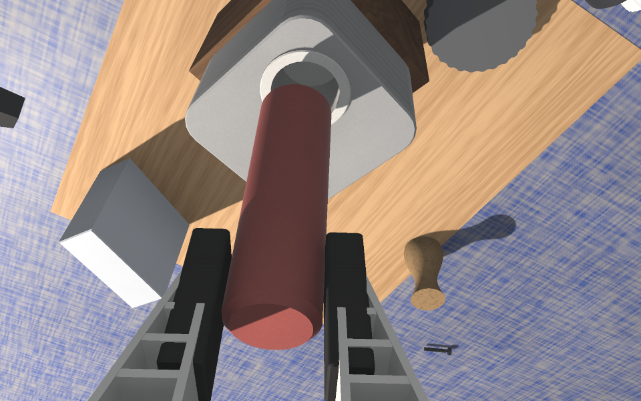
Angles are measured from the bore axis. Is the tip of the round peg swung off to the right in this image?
No.

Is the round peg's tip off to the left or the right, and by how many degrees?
The left, 2°

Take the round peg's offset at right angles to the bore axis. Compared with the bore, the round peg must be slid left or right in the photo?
Right

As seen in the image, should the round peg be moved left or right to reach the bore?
Right

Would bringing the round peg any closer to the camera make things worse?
No

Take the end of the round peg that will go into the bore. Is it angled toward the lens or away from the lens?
Toward the lens

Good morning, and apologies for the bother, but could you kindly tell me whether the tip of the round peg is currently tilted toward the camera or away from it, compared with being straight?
Toward
